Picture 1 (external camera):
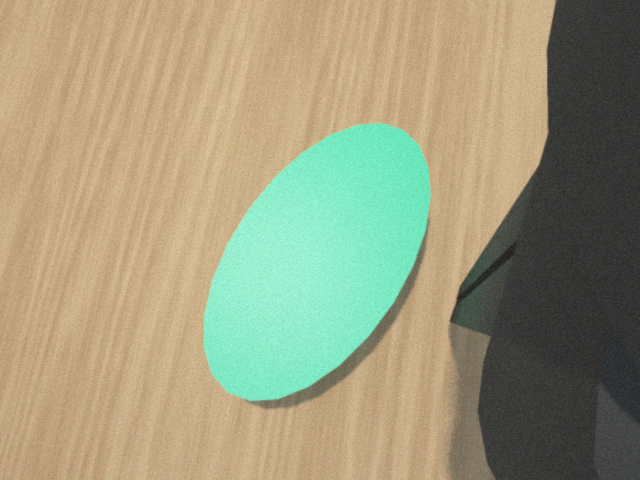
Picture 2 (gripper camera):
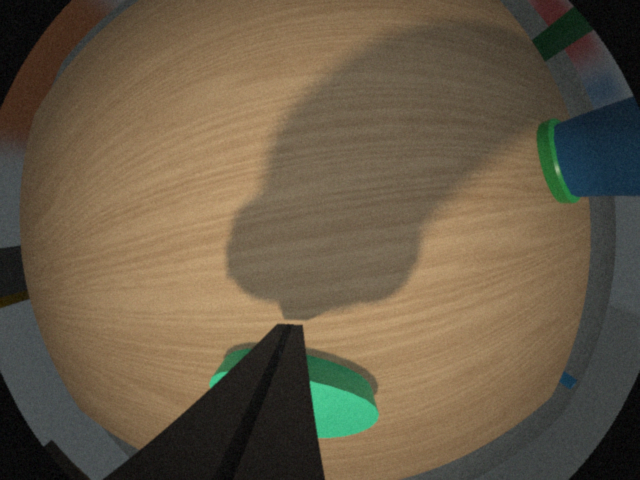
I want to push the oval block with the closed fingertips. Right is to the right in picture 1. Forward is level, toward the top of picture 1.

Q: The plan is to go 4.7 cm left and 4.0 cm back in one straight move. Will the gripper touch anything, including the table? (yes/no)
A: no
